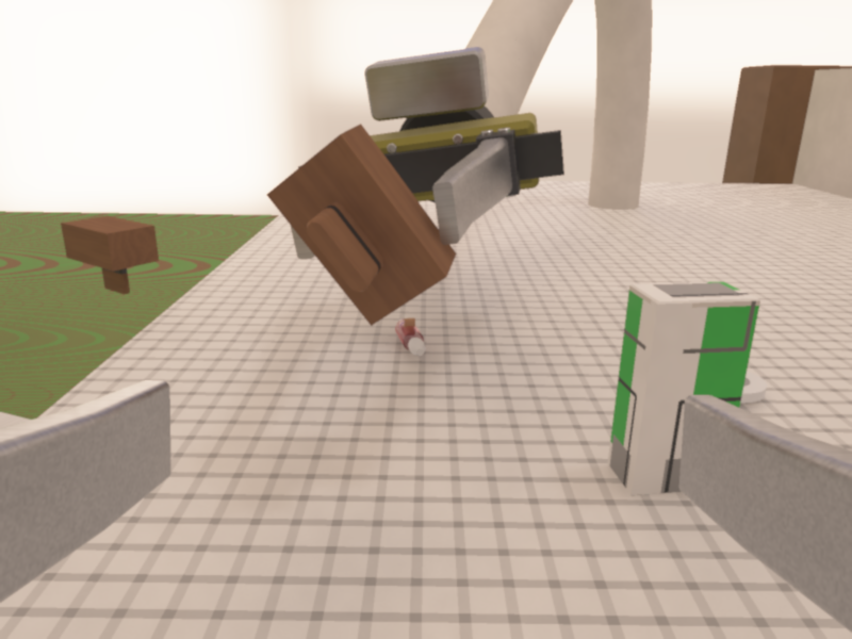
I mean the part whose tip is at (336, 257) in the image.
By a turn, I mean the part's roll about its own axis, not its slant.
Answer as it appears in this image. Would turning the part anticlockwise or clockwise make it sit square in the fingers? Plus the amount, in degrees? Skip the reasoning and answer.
28.0° clockwise
